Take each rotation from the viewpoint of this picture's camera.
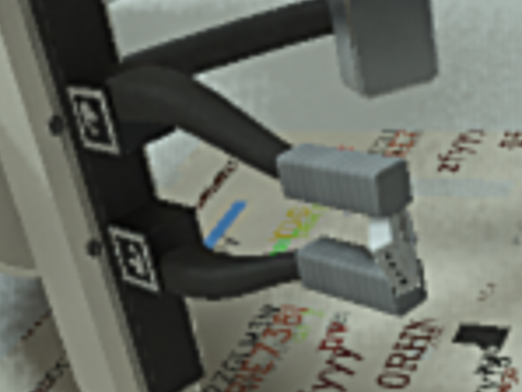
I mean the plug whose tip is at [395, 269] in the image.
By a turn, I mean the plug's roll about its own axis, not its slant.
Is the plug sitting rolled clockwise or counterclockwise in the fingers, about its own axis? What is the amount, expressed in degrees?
Counterclockwise, 20.8°

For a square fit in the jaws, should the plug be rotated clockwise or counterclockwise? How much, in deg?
Clockwise, 20.8°
